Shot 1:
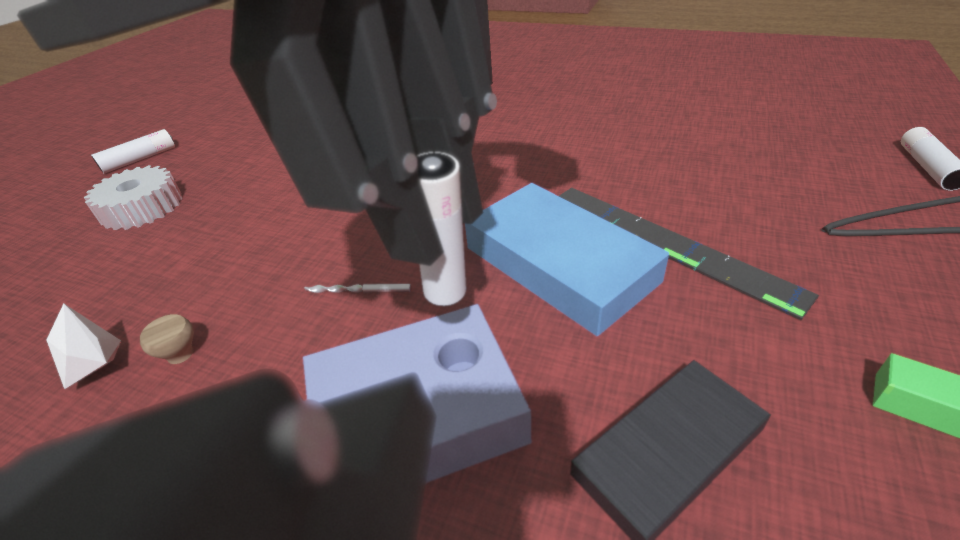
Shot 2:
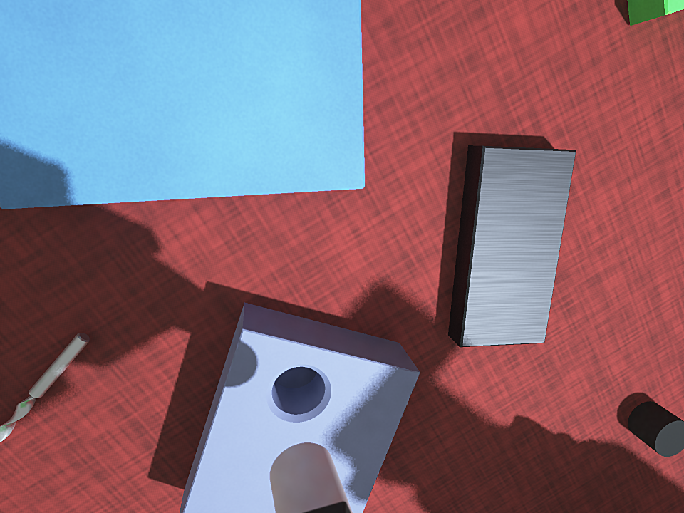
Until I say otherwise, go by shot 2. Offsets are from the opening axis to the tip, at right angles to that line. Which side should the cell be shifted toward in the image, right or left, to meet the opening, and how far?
Right, 2 mm
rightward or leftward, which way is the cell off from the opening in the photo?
leftward
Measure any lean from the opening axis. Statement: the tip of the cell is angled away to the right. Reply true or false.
false
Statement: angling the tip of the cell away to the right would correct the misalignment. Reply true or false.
true
